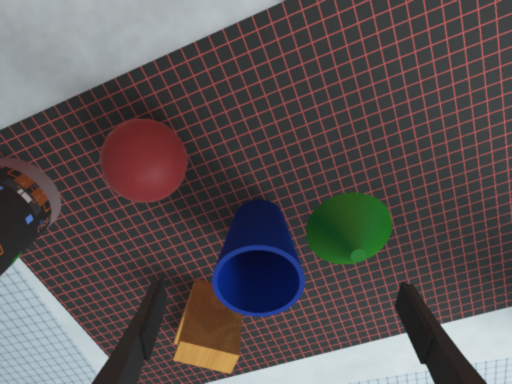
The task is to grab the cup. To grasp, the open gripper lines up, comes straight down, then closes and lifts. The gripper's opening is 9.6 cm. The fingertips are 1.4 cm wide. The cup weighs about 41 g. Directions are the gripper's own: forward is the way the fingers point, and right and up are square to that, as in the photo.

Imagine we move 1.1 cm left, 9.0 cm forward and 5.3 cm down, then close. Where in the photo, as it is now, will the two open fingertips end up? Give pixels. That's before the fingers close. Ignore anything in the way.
[189, 256] and [323, 258]

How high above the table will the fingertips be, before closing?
5.1 cm

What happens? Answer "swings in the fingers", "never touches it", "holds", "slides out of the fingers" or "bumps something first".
holds
